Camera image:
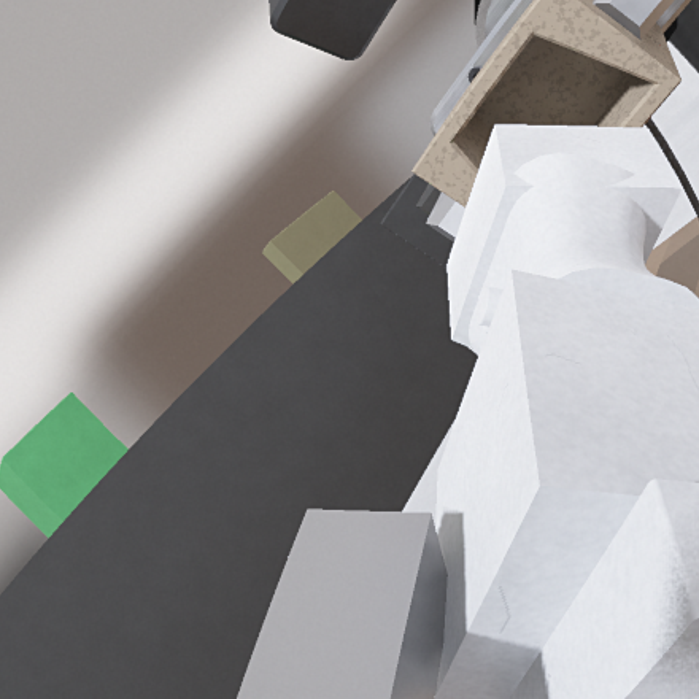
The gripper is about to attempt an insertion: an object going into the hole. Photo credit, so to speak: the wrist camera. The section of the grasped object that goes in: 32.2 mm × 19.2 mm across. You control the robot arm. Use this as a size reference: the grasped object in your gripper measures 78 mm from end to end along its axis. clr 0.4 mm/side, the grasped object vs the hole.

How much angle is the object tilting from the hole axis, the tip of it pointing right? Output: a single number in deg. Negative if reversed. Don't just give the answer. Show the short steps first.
Tip at (531, 188)
50 mm back along its center line: (596, 450)
If it were straight, that would be at (484, 399)
The difference has a component of 123.8 px right
At about 11.19 px/mm, that's 123.8 / 11.19 = 11.1 mm
Its tail end leans asin(11.1 / 50) = 13° that way, so its tip points left
=> -13
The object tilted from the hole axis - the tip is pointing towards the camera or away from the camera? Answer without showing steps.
Towards
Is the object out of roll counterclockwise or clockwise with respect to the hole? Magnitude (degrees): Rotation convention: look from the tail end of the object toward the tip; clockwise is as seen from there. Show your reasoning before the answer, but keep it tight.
Across its tip, its midline runs from (484, 176) to (576, 199)
Matched to the hole, that would run from (491, 164) to (570, 210)
So it's rolled about 17° counterclockwise
=> Counterclockwise, 17°
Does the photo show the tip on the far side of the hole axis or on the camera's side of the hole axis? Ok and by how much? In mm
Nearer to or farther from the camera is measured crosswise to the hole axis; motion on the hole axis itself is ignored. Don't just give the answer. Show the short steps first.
Tip at (531, 188), hole at (542, 126)
Gap along the axis ≈ 18.4 mm
Pushed straight in, it lands at (541, 147)
Its miss has a component of 21.3 px away from the camera
Scale that way ≈ 5.82 px/mm
Offset = 21.3 / 5.82 = 3.7 mm
=> Far side, 3.7 mm
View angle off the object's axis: 29°
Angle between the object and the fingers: 14°
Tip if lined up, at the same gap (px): (532, 163)
